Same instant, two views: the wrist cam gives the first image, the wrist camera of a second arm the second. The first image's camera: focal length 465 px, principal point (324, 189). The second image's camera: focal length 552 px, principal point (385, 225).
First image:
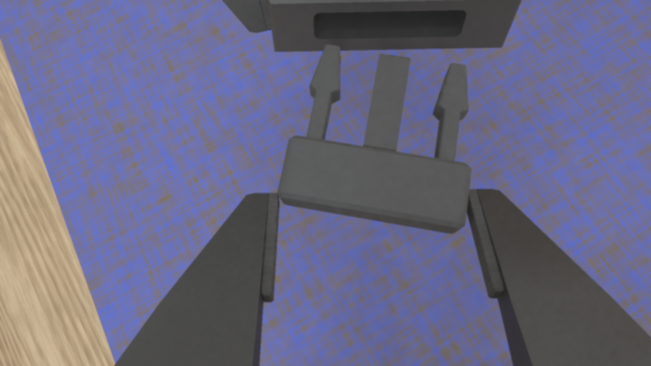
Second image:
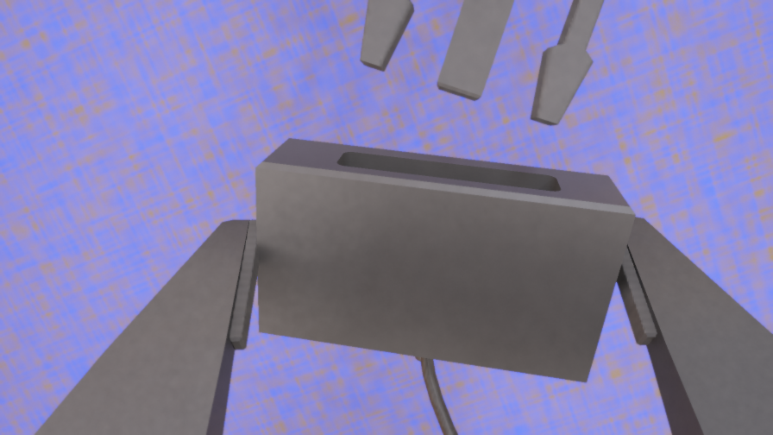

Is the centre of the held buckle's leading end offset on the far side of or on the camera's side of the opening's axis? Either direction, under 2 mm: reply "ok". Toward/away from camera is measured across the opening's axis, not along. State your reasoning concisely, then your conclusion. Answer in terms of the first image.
The first image: leading end at (393, 62), opening at (388, 25)
The second image: leading end at (457, 93), opening at (447, 170)
Let g be the gap along the axis, d the offset away from the first image's camera, and s the offset to the right in the first image
s ≈ 0.1 mm
In the first image it looks 8.5 mm out along the axis: 0.66 g + 0.76 d = 8.5
In the second image it looks 12.7 mm out along the axis: 0.95 g + 0.31 d - 0.06 s = 12.7
Solving: g = 13.6 mm, d = -0.6 mm
So: ok
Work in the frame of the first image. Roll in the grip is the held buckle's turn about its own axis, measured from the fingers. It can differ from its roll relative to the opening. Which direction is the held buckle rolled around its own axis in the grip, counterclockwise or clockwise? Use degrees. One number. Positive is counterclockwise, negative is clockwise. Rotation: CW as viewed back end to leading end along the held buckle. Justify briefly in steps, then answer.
Across its leading end, its midline runs from (325, 52) to (463, 72)
Square in the fingers, that would run from (325, 51) to (462, 73)
So it's rolled about 2° counterclockwise
So: 2
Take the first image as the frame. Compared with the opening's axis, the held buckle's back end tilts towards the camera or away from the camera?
Away
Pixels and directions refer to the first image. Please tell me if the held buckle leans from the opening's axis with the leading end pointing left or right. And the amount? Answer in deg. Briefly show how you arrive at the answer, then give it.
Leading end at (393, 62)
30 mm back along its center line: (373, 180)
If it were straight, that would be at (406, 166)
The difference has a component of 35.0 px left
At about 4.66 px/mm, that's 35.0 / 4.66 = 7.5 mm
Its back end leans asin(7.5 / 30) = 14° that way, so its leading end points right
So: Right, 14°
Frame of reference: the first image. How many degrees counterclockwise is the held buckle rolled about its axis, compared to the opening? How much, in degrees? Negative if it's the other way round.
0
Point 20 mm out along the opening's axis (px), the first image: (395, 83)
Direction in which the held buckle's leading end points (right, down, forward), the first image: [0.18, -0.95, 0.24]
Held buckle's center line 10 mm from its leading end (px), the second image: (477, 33)
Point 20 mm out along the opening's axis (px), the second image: (462, 52)
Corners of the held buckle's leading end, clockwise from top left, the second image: (358, 59), (559, 124), (550, 126), (364, 65)
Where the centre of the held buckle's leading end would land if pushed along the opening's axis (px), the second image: (447, 171)
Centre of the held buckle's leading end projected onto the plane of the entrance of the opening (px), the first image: (388, 23)
